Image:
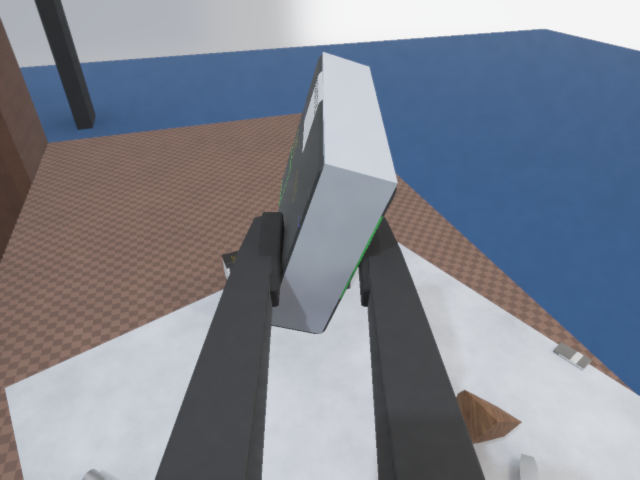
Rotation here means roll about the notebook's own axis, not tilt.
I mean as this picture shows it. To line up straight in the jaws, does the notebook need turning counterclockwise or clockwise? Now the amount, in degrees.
counterclockwise, 17°
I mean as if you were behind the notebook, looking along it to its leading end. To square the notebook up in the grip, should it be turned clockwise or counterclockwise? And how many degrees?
counterclockwise, 17°
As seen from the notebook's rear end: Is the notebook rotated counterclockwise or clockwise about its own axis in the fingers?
clockwise
